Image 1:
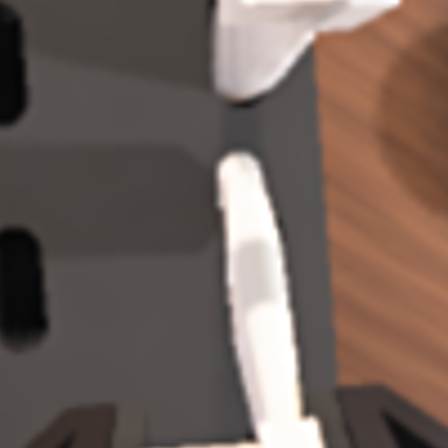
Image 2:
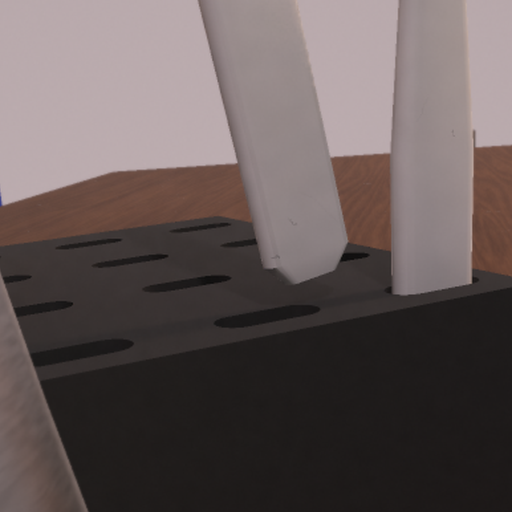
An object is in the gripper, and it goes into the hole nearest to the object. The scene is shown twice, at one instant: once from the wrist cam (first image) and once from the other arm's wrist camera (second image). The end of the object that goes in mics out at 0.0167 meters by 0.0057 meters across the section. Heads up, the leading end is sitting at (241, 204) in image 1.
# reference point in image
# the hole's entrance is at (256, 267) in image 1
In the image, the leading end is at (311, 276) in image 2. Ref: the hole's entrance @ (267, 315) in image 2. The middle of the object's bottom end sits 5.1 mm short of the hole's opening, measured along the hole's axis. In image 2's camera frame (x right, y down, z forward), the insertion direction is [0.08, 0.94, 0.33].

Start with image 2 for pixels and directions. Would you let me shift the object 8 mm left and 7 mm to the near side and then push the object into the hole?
Not yet. Tilt the object's back end 10 deg right, pivoting on its leading end. Then make that move, and push it straight in.
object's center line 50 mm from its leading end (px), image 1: (254, 281)
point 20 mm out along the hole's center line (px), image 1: (272, 276)
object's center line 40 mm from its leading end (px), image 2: (257, 40)
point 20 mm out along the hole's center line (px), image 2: (260, 198)
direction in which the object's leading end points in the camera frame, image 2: [0.25, 0.92, 0.31]
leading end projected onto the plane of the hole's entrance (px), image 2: (312, 304)
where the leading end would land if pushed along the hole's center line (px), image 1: (237, 203)
